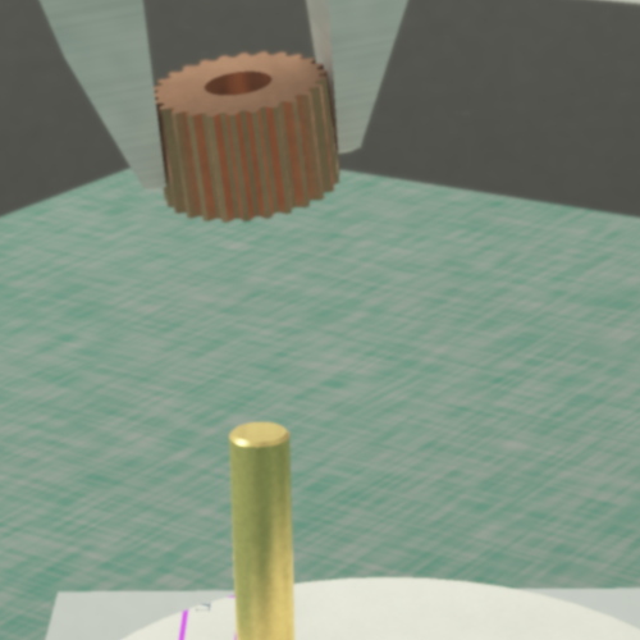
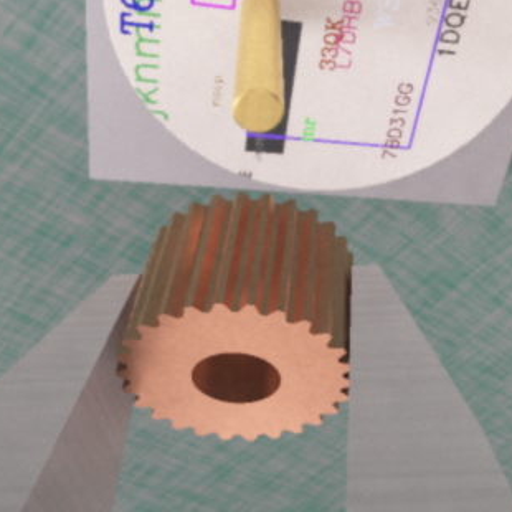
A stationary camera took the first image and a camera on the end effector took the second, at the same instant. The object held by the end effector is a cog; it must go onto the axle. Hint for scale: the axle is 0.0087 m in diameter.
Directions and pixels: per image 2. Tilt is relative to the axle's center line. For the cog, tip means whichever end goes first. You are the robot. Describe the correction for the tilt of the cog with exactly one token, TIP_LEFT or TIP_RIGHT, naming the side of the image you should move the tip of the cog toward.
TIP_LEFT
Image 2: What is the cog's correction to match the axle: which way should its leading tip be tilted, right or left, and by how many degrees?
Left, 6 degrees
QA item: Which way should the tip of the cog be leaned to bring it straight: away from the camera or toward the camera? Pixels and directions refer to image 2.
The tip should be leaned 6° away from the camera.
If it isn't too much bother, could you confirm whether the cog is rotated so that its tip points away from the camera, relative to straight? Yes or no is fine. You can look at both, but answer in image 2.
No
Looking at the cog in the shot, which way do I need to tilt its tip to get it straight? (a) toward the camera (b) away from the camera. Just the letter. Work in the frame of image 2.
b
